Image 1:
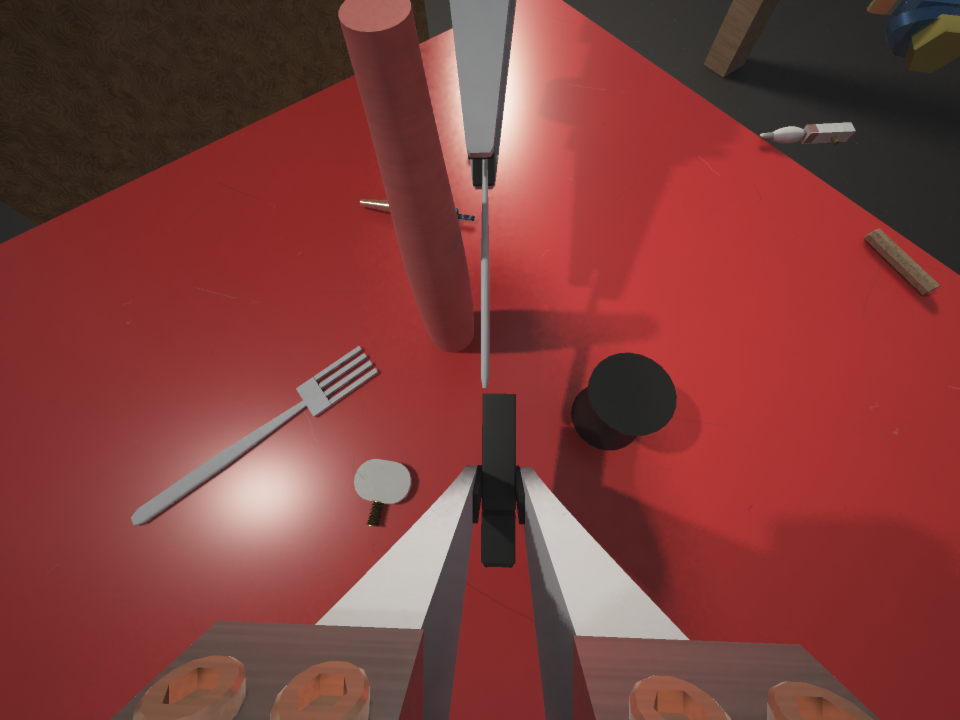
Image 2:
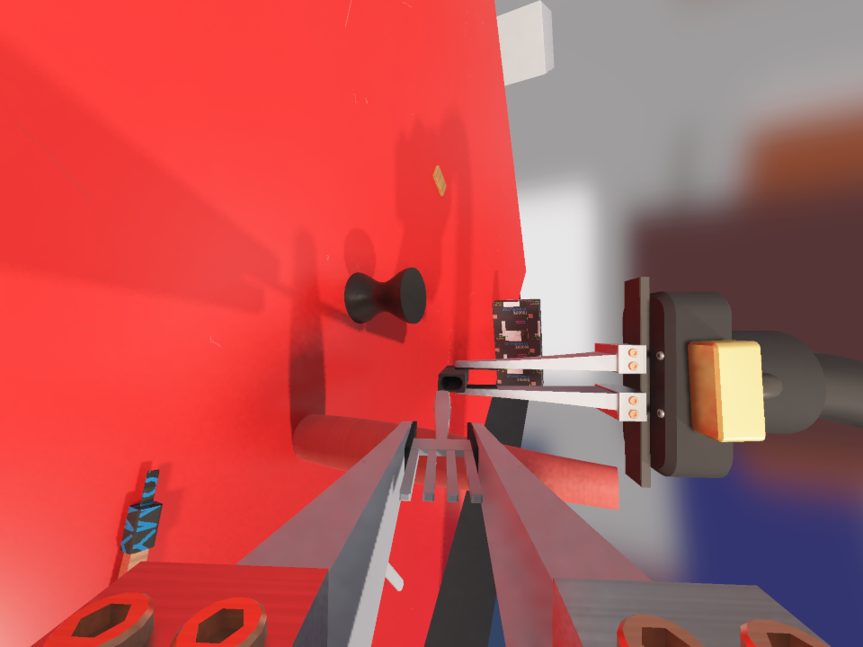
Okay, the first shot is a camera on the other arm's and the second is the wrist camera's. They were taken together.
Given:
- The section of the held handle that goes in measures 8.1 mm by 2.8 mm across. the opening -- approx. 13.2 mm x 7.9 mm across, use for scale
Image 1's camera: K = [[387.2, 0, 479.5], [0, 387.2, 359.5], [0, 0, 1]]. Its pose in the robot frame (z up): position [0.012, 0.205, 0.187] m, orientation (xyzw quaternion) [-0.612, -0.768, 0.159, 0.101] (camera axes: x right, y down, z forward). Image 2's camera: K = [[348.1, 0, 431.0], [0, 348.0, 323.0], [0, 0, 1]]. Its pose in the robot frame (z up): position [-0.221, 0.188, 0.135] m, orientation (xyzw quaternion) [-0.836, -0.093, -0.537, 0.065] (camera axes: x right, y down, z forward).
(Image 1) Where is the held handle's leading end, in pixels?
(485, 387)
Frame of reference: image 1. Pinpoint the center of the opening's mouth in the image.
(499, 393)
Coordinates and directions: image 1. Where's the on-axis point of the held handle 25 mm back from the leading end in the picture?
(485, 316)
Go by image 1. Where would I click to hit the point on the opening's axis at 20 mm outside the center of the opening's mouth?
(499, 335)
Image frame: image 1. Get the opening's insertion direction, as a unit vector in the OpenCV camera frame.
[-0.01, 1.00, -0.10]
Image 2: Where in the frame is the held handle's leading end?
(442, 392)
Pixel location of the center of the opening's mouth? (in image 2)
(451, 383)
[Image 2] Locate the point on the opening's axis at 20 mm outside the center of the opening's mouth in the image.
(448, 388)
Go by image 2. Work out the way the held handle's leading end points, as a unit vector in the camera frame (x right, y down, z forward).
[0.03, 0.01, 1.00]
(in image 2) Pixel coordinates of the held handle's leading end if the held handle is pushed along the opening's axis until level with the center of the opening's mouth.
(442, 391)
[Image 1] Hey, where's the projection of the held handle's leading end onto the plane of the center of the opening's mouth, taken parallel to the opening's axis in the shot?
(485, 393)
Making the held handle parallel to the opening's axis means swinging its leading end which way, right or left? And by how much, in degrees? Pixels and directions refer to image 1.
0°
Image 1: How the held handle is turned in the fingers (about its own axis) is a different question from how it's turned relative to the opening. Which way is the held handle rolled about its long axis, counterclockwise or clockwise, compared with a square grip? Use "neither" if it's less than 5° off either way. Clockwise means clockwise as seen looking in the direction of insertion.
neither
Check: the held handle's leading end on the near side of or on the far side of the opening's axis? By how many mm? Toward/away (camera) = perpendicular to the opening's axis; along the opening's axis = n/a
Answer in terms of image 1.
5.2 mm to the far side
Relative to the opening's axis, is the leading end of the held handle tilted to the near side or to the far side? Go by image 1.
far side
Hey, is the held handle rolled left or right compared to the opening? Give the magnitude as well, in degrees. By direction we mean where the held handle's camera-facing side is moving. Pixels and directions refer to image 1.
1° left
